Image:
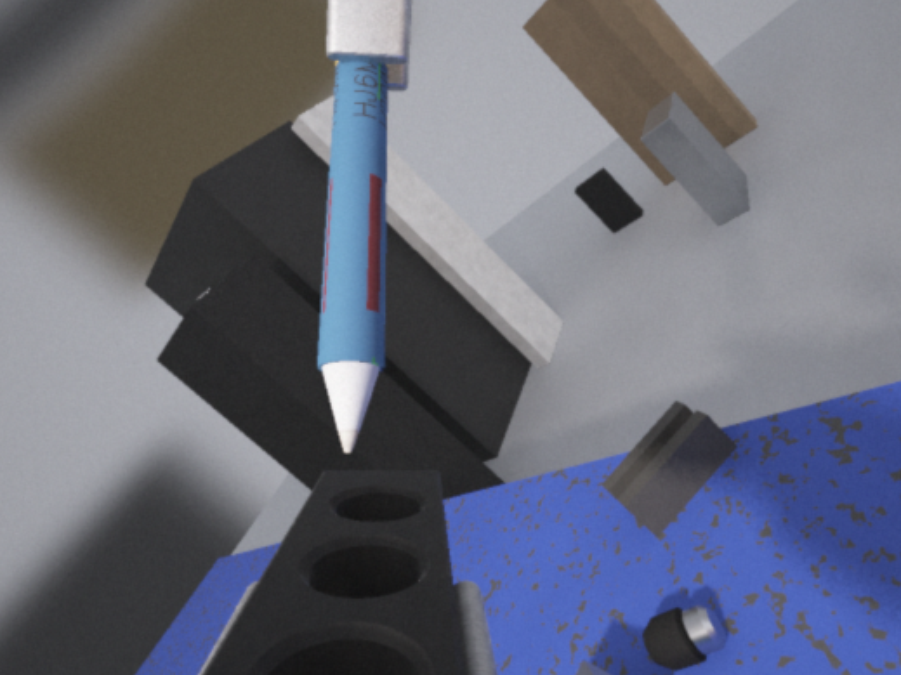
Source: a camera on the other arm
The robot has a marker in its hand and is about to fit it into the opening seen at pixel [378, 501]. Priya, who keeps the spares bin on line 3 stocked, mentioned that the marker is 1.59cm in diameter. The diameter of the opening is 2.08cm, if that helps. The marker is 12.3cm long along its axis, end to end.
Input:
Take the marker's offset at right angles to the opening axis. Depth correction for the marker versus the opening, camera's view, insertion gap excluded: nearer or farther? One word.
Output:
farther

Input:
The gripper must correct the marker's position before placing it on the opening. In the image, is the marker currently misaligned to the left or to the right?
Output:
To the left

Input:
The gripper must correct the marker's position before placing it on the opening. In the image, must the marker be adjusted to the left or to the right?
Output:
To the right

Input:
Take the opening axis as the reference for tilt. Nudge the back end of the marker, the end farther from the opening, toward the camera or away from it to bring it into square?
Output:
Toward the camera

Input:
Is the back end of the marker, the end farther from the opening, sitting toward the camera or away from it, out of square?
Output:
Away from it

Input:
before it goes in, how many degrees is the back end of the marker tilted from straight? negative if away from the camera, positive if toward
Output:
-19.0°
